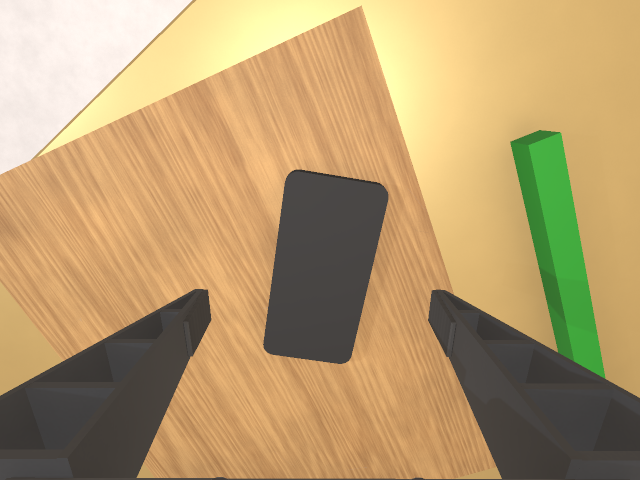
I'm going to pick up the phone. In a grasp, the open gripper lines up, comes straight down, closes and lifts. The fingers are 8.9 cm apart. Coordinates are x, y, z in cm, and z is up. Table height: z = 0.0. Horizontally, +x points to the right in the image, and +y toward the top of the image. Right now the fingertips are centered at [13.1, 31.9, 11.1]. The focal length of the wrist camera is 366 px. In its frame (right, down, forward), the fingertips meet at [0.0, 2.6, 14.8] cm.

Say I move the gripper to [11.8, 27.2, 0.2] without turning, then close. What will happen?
A finger hits the phone on the way in.

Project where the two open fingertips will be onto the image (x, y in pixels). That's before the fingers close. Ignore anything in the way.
[240, 285] and [362, 285]

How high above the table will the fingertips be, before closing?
0.2 cm
